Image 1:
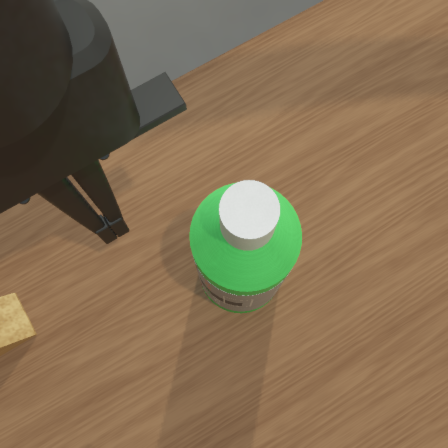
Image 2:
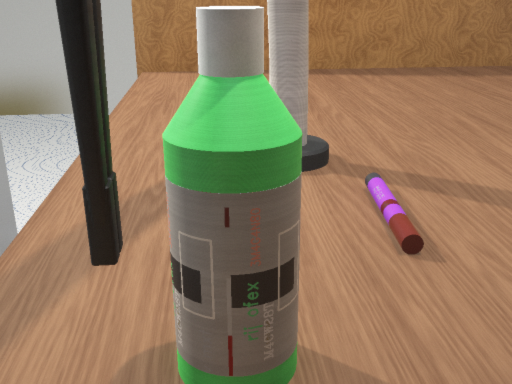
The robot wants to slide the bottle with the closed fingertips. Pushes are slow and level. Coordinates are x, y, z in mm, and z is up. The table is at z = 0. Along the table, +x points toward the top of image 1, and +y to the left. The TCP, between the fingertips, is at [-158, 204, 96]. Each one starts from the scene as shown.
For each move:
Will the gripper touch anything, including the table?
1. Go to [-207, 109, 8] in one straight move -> Yes
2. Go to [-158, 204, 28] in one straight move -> No
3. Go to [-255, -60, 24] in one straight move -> Yes
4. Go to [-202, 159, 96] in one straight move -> No
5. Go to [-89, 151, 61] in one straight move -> No
